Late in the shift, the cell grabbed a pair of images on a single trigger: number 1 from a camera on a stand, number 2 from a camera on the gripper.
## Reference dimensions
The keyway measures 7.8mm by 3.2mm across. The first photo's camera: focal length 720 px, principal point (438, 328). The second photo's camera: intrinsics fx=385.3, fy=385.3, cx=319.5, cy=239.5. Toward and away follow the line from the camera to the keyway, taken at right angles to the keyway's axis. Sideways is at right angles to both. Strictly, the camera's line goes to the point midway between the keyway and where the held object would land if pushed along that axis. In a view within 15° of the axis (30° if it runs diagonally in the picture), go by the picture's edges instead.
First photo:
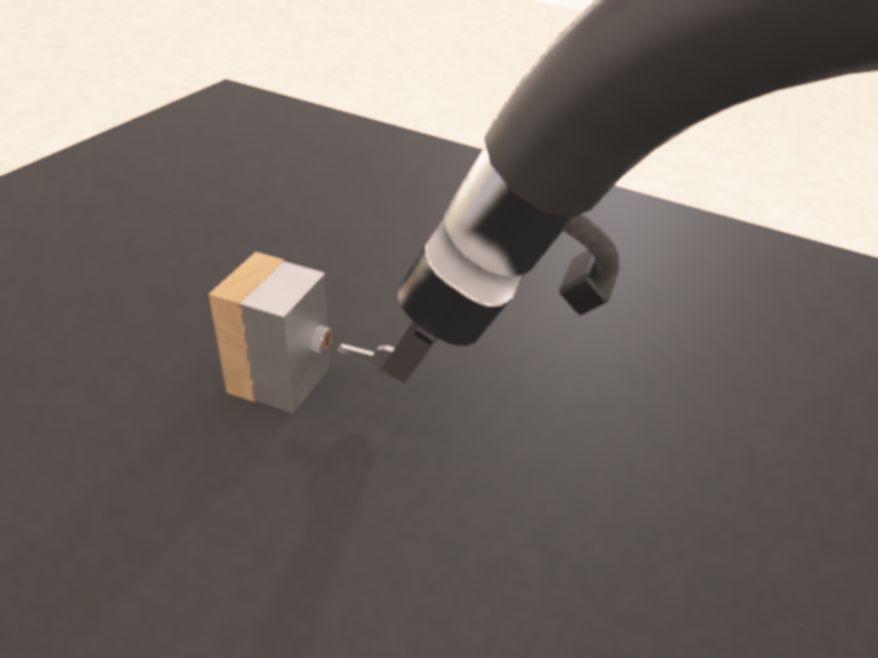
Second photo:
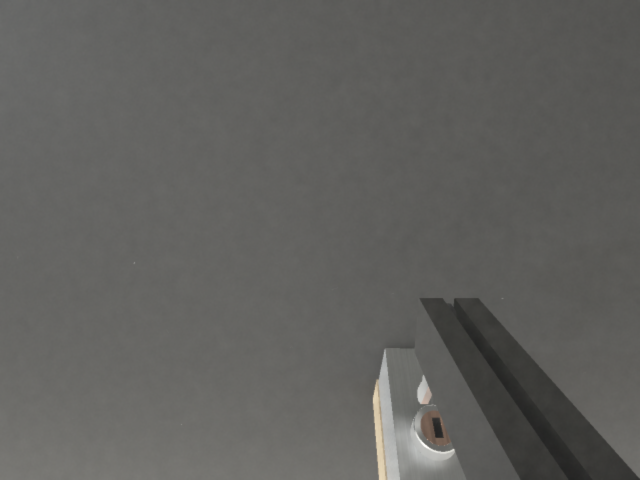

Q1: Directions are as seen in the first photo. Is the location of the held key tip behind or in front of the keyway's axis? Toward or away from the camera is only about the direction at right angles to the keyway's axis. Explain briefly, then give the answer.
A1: The first photo: leading end at (338, 348), keyway at (326, 341)
The second photo: leading end at (421, 398), keyway at (437, 427)
Let g be the gap along the axis, d the offset away from the first photo's camera, and s the offset downward in the first photo
s ≈ 2.3 mm
In the first photo it looks 9.1 mm out along the axis: 0.92 g + 0.39 d = 9.1
In the second photo it looks -9.8 mm across the axis (right is positive): -0.98 d + 0.18 s = -9.8
Solving: g = 5.5 mm, d = 10.4 mm
Final answer: behind
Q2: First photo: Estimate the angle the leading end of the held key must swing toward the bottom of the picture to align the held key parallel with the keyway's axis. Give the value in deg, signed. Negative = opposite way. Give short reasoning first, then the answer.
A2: Leading end at (338, 348)
30 mm back along its center line: (376, 358)
If it were straight, that would be at (376, 360)
The difference has a component of 1.3 px toward the top of the picture
At about 1.43 px/mm, that's 1.3 / 1.43 = 0.9 mm
Its back end leans asin(0.9 / 30) = 2° that way, so its leading end points toward the bottom of the picture
Final answer: -2
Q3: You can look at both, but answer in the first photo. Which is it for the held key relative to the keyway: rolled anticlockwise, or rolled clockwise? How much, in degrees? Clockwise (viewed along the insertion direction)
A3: 2 deg anticlockwise
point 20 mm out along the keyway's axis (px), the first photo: (352, 349)
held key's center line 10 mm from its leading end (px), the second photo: (425, 386)
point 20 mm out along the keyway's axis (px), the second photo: (449, 403)
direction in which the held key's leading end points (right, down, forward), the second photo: [0.00, 0.72, 0.70]
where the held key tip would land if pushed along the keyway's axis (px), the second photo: (418, 404)
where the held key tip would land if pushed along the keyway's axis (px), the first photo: (331, 346)
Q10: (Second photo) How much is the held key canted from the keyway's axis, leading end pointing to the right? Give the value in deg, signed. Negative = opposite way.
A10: -1
